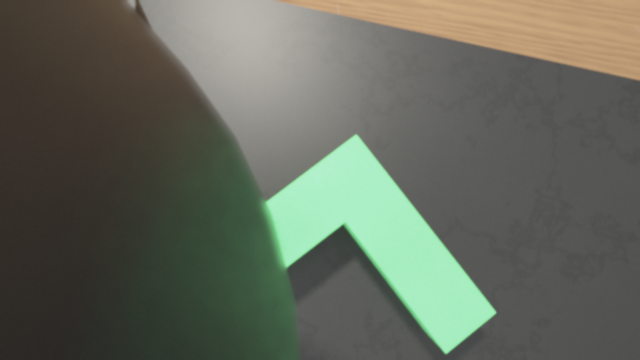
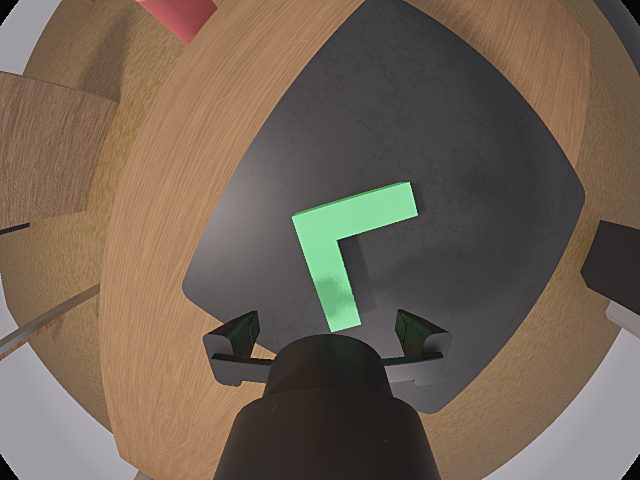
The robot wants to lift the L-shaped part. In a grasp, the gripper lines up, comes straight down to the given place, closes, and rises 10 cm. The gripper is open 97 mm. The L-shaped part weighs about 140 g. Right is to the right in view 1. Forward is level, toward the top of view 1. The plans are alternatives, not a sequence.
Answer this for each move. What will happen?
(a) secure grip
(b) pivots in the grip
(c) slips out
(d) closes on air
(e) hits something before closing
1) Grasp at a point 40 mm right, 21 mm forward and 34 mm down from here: d
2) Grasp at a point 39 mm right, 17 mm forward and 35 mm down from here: d
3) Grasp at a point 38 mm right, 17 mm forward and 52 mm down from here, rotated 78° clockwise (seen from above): e
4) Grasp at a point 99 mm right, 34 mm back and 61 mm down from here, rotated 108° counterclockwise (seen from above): a
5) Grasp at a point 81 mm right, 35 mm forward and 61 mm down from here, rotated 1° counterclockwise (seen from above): e
